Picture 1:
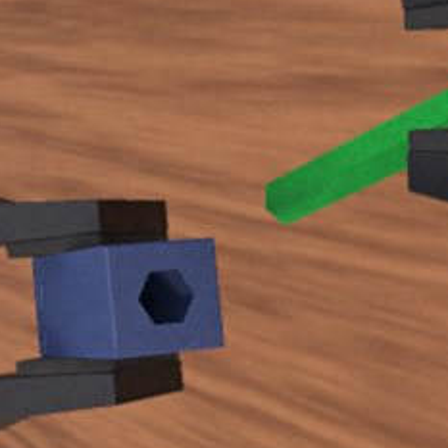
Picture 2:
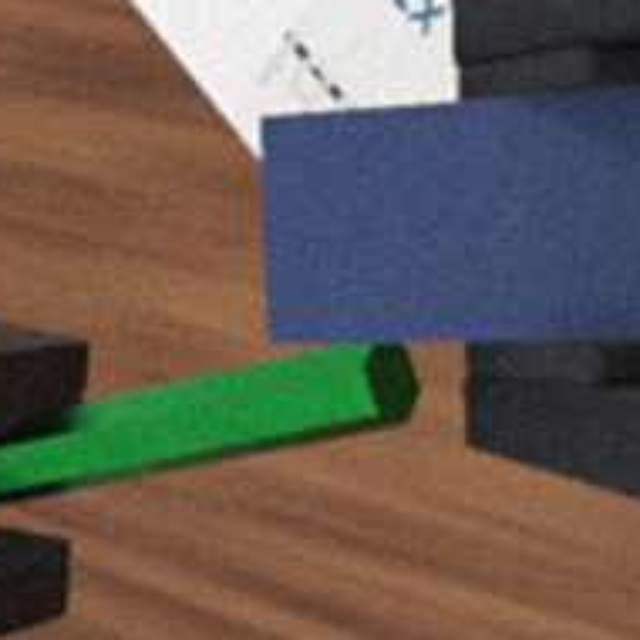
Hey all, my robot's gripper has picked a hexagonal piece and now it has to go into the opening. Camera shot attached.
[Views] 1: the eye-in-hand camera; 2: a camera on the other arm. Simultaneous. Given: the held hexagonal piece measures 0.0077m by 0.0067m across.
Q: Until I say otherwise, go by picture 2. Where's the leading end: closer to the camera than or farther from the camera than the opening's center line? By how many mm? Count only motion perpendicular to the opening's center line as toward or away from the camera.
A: 19.0 mm farther

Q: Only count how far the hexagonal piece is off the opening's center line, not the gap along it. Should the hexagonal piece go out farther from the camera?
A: No

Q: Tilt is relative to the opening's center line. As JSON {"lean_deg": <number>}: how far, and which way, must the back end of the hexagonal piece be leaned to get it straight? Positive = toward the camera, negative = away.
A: {"lean_deg": 9}

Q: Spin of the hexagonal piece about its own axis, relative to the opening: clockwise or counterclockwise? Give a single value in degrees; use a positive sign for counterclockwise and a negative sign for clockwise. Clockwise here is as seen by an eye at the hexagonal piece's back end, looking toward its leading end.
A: +19

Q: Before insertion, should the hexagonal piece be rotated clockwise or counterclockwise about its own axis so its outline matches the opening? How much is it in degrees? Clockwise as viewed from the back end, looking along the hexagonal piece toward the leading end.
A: 19° clockwise

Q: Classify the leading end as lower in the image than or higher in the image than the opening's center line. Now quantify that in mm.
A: 11.8 mm lower

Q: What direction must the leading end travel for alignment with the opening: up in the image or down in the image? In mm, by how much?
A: 11.8 mm up

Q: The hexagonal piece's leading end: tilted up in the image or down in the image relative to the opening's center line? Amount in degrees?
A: 10° up
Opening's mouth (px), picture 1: (166, 297)
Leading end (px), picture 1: (284, 200)
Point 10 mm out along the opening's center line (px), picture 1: (194, 294)
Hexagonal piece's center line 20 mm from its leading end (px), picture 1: (368, 158)
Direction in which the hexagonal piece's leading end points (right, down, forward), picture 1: [-0.45, 0.30, 0.84]
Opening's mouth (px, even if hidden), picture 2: (319, 227)
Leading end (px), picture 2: (392, 379)
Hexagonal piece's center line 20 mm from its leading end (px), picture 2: (204, 420)
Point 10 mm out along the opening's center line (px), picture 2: (201, 232)
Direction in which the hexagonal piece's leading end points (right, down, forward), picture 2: [0.67, -0.19, -0.72]
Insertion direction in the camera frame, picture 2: [0.79, -0.01, -0.62]
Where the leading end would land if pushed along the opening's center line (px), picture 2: (437, 379)
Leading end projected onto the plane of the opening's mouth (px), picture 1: (272, 203)
